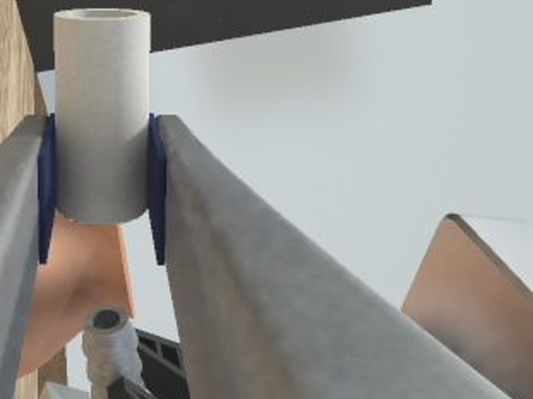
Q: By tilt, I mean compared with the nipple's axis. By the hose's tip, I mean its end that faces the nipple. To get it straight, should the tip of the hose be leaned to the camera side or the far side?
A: Lean it 6° to the far side.
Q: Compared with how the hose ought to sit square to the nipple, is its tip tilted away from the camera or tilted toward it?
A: Toward it
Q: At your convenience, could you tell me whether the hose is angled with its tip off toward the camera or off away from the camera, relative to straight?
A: Toward
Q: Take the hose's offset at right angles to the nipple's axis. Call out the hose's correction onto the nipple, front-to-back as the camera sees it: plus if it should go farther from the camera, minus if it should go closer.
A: +6.0 mm
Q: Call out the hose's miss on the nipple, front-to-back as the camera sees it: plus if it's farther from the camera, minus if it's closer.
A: -6.0 mm
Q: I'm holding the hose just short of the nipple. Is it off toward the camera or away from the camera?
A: It's off toward the camera.
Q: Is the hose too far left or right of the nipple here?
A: right
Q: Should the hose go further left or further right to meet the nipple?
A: left
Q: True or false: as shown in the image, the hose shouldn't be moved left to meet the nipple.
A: False
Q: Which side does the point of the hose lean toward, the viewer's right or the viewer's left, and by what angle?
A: The viewer's left, 9°
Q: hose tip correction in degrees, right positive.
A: 9
